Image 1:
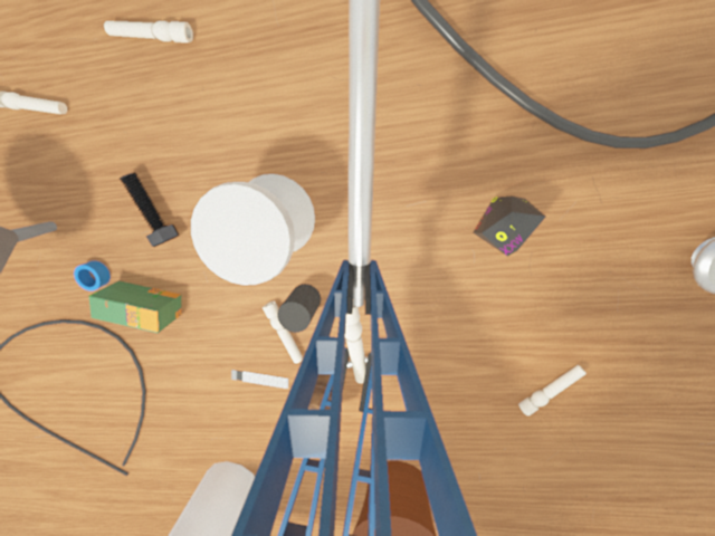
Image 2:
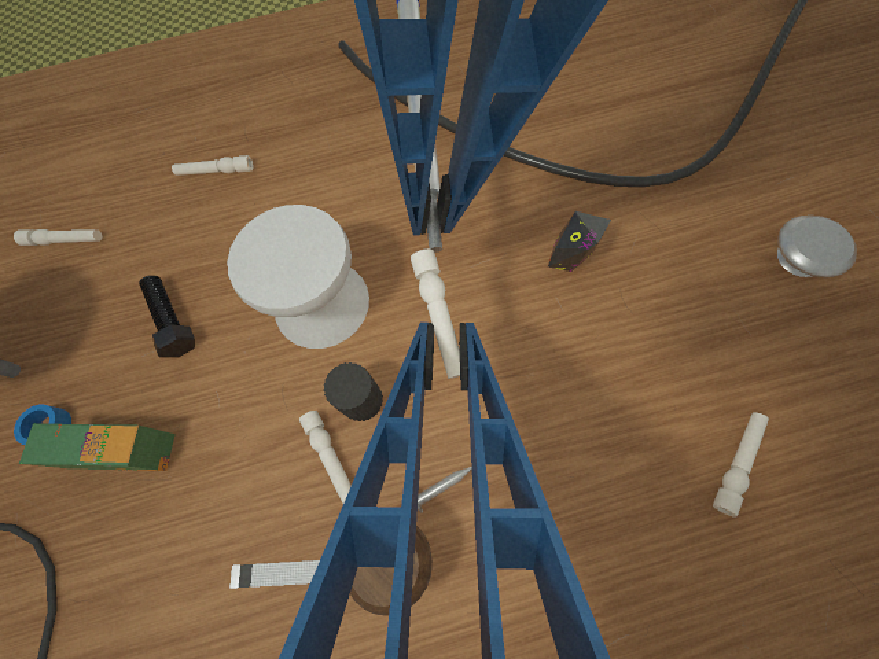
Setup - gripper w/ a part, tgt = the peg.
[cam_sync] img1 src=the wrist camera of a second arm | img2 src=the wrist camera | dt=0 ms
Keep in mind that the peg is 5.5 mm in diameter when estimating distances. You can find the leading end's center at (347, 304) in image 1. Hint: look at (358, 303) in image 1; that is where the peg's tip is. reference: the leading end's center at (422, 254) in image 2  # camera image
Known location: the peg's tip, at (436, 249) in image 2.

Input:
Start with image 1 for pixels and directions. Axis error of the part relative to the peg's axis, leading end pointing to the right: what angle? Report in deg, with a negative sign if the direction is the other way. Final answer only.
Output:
-9
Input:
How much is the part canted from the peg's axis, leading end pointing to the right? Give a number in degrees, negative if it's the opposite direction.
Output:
-9
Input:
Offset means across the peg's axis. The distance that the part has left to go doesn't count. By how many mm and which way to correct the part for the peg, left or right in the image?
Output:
5.8 mm right
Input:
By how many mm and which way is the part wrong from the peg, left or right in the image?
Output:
5.8 mm left
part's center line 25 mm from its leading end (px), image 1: (354, 342)
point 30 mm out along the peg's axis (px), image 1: (358, 348)
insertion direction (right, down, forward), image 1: [0.01, -0.86, -0.50]
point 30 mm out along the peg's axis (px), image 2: (444, 320)
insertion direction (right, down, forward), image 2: [-0.11, -0.97, 0.21]
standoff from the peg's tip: 1.4 mm
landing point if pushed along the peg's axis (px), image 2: (421, 251)
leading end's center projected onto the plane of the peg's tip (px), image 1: (347, 302)
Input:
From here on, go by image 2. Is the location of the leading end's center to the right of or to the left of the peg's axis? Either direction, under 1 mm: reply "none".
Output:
left
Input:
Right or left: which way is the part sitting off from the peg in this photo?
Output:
left
